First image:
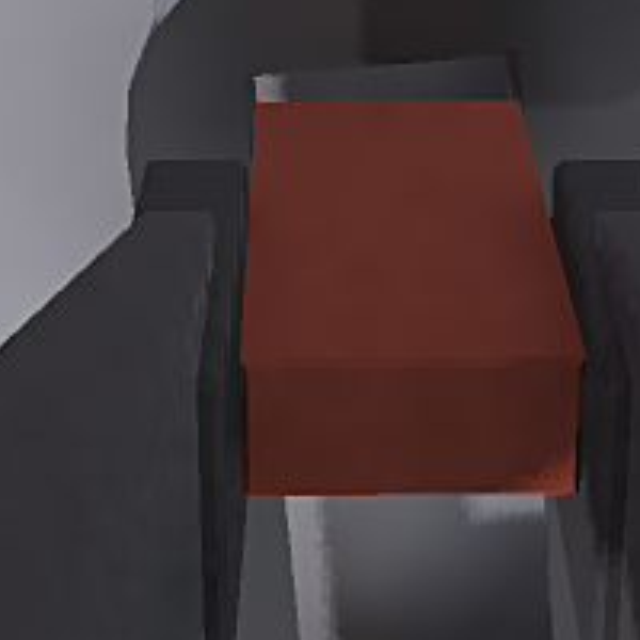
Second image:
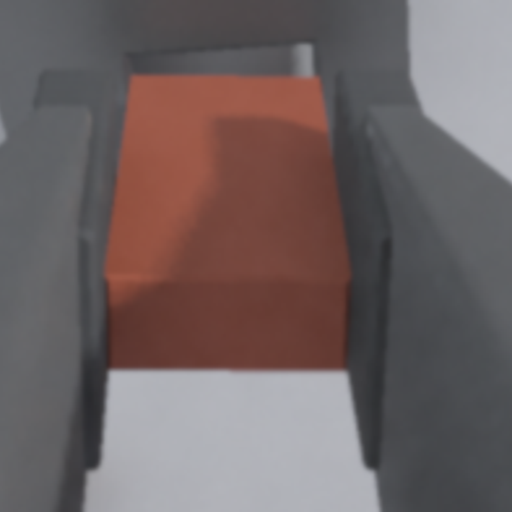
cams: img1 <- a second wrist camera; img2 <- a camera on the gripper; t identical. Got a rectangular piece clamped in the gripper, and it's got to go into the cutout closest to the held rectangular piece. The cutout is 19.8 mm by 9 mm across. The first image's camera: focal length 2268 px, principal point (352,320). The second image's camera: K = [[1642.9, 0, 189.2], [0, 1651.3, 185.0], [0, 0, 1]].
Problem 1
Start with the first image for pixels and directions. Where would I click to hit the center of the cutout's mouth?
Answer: (385,124)
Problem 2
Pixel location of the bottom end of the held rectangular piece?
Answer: (386,154)
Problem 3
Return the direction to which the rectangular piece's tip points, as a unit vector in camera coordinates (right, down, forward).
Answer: [-0.02, -0.41, 0.91]
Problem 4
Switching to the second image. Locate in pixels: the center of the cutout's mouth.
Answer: (223,92)
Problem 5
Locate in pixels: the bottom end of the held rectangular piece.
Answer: (224,114)
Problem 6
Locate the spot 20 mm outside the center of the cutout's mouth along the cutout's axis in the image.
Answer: (224,165)
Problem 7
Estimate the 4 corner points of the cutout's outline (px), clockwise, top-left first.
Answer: (129,59), (312,46), (316,124), (136,137)
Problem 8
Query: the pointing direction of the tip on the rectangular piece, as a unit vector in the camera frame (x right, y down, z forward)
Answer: [0.02, -0.41, 0.91]
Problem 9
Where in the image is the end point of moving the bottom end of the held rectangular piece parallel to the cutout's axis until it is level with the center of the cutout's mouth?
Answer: (224,91)
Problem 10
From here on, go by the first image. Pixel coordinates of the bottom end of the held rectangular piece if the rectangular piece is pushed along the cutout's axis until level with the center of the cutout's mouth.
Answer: (383,125)
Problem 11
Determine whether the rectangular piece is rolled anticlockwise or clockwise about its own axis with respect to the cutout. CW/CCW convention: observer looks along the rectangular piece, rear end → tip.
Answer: clockwise
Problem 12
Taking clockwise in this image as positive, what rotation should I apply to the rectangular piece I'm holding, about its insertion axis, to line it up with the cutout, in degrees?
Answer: -4.7°
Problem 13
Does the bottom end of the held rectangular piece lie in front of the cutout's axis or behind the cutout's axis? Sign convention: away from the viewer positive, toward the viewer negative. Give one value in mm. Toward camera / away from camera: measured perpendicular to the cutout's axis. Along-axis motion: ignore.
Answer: 0
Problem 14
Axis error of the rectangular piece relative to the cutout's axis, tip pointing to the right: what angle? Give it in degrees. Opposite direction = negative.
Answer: 0.0
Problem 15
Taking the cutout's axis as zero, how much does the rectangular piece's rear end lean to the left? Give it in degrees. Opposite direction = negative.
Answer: 0.0
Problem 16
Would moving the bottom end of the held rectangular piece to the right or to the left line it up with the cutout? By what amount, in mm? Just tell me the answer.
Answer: 0 mm
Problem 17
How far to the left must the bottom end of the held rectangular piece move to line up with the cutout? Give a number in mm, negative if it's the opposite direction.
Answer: 0
